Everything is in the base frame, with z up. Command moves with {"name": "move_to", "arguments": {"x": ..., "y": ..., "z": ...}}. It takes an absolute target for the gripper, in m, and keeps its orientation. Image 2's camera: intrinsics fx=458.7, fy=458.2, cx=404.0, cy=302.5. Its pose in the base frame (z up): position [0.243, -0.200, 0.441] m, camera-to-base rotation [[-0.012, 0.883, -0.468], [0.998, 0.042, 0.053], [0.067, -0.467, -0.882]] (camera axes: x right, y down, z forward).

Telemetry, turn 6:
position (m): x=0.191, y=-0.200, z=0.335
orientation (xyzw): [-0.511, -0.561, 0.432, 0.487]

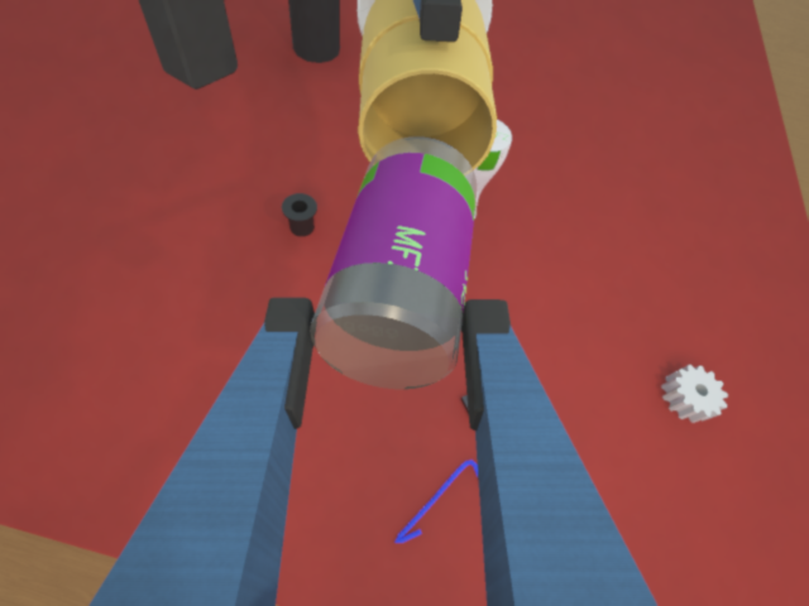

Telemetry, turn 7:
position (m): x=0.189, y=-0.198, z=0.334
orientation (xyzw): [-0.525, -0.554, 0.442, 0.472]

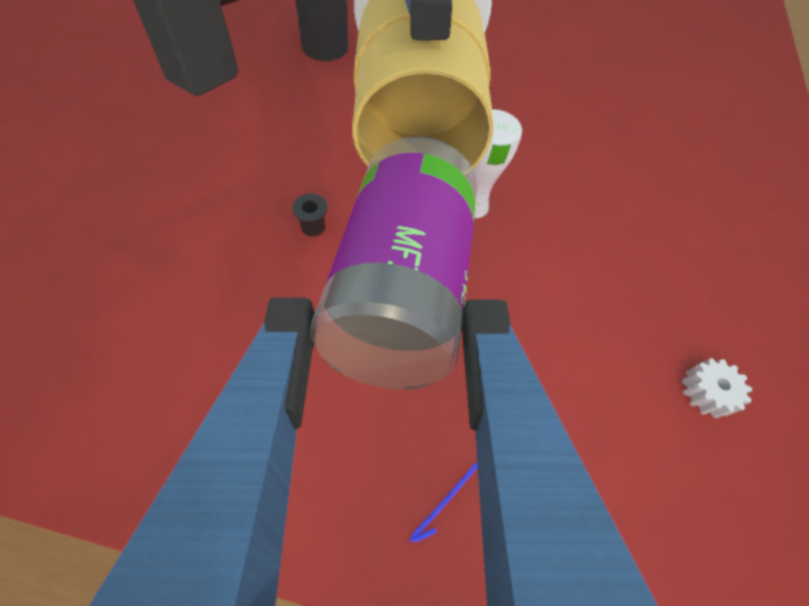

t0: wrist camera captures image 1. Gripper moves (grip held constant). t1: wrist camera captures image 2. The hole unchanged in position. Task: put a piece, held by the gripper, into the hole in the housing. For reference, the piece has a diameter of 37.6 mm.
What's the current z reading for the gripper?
0.334 m

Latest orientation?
[-0.525, -0.554, 0.442, 0.472]

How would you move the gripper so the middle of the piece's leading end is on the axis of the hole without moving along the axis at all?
{"name": "move_to", "arguments": {"x": 0.188, "y": -0.198, "z": 0.343}}

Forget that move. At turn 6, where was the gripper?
x=0.191, y=-0.200, z=0.335
